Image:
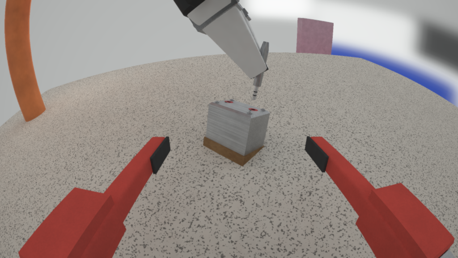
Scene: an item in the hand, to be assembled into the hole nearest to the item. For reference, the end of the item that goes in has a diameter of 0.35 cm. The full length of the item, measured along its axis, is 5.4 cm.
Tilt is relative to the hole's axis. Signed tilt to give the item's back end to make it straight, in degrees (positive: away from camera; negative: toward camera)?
+8°
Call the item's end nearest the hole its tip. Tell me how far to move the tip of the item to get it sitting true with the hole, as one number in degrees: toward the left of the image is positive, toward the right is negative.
-3°
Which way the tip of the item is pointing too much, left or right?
It points too much to the left.
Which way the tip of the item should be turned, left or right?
It should be turned to the right.
